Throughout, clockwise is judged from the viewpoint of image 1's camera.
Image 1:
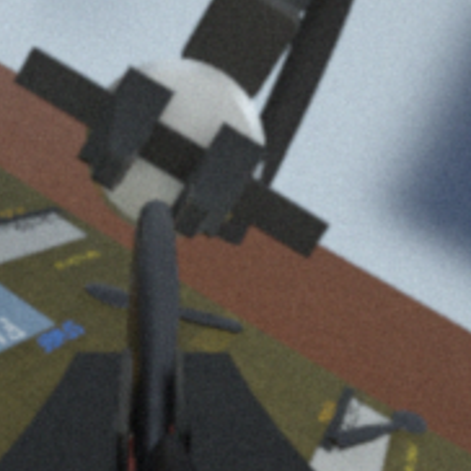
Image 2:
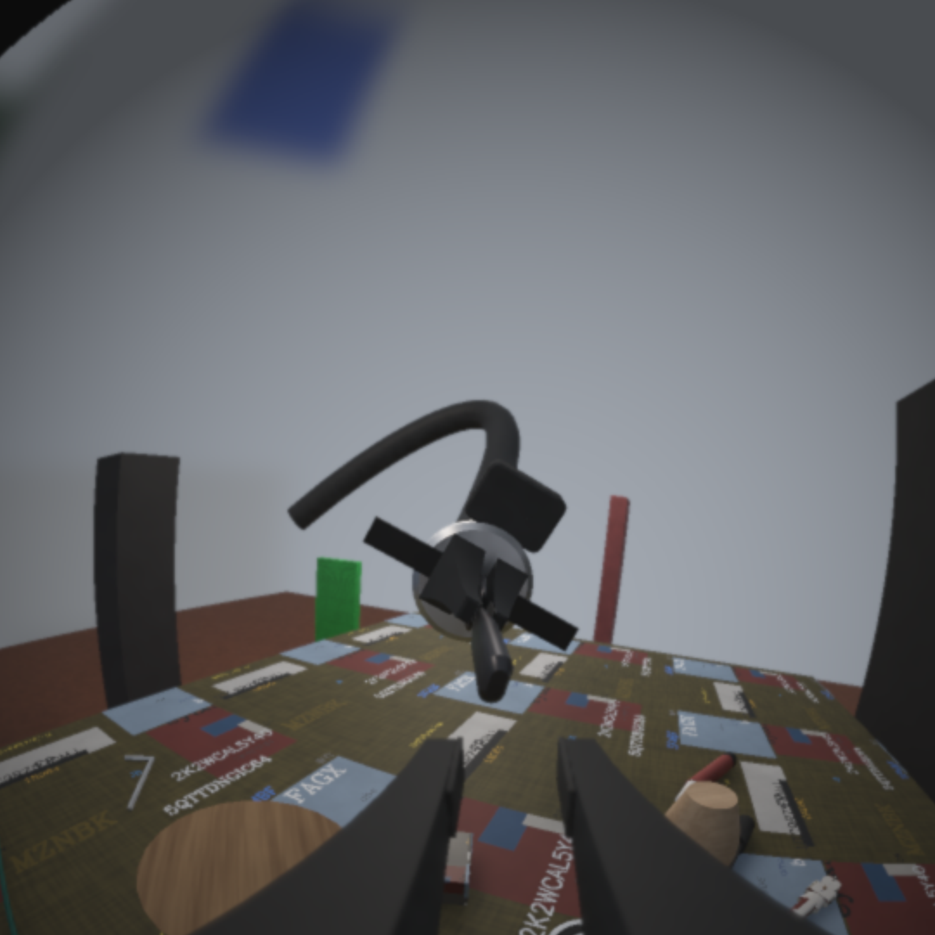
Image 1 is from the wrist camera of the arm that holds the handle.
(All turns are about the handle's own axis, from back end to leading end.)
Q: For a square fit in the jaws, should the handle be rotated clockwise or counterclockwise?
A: counterclockwise
